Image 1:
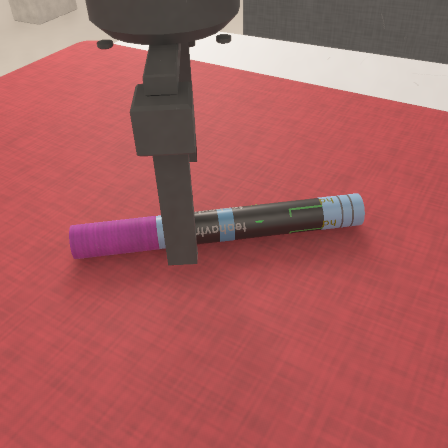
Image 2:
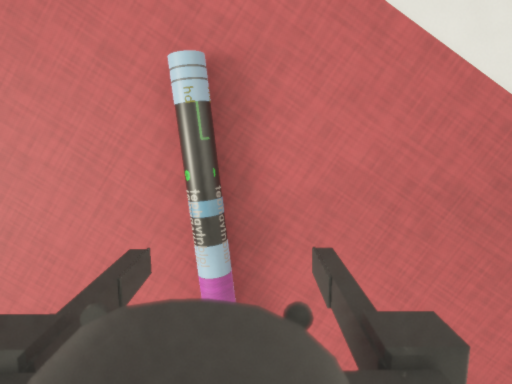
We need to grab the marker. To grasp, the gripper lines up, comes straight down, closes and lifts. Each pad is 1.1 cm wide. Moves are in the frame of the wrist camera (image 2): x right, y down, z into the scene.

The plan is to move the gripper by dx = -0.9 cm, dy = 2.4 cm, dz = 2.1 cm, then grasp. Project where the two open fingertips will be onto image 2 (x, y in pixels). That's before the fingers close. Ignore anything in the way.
[146, 303] and [285, 302]

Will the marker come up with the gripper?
No.

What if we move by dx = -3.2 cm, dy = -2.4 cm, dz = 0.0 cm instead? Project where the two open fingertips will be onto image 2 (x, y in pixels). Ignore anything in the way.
[71, 200] and [232, 199]
